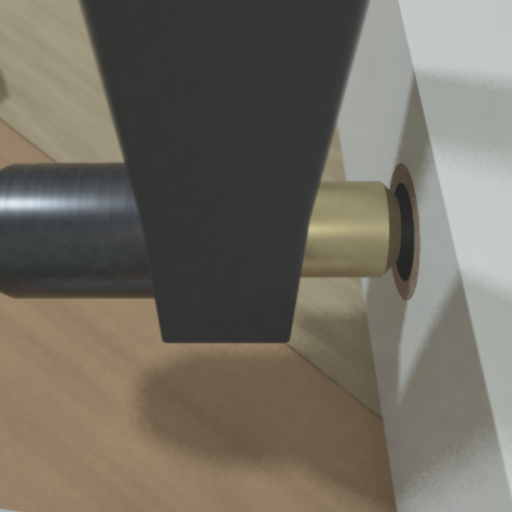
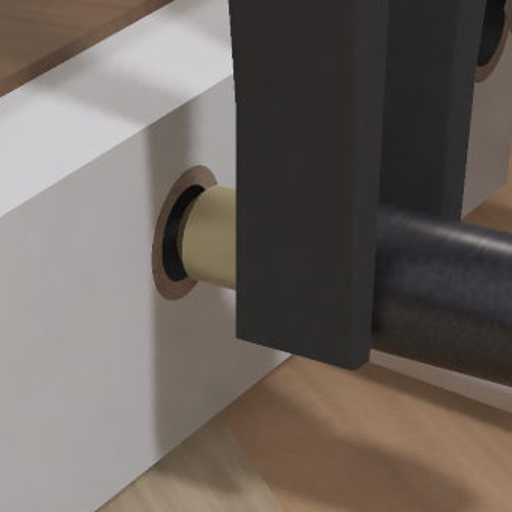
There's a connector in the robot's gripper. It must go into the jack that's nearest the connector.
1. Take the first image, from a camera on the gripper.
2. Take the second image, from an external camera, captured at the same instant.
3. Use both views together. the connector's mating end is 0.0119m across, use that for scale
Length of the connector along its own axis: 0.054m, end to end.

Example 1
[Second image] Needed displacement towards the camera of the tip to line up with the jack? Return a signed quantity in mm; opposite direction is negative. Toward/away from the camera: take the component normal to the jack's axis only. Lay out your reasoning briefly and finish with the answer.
The second image: tip at (195,229), jack at (186,233)
The first image: tip at (394,229), jack at (402,231)
Let g be the gap along the axis, d the offset away from the second image's camera, and s the offset downward in the second image
s ≈ -0.7 mm
In the second image it looks 0.9 mm out along the axis: 0.9 g + 0.44 d = 0.9
In the first image it looks -0.4 mm across the axis (down is positive): 0.99 d + 0.11 s = -0.4
Solving: g = 1.2 mm, d = -0.3 mm
=> -0.3
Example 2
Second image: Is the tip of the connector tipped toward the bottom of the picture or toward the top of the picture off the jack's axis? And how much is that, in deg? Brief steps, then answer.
Tip at (195,229)
30 mm back along its center line: (419,286)
If it were straight, that would be at (424,283)
The difference has a component of 3.8 px toward the bottom of the picture
At about 8.65 px/mm, that's 3.8 / 8.65 = 0.4 mm
Its rear end leans asin(0.4 / 30) = 1° that way, so its tip points toward the top of the picture
=> up, 1 degree
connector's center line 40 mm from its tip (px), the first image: (71,230)
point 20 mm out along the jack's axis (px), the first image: (241,238)
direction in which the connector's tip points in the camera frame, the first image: [1.00, -0.01, -0.03]
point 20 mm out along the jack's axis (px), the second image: (335,268)
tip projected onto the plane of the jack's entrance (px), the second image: (186,227)
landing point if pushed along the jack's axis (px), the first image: (403,228)
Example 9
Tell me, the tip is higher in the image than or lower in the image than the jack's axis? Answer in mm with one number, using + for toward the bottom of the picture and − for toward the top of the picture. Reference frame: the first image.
-0.4
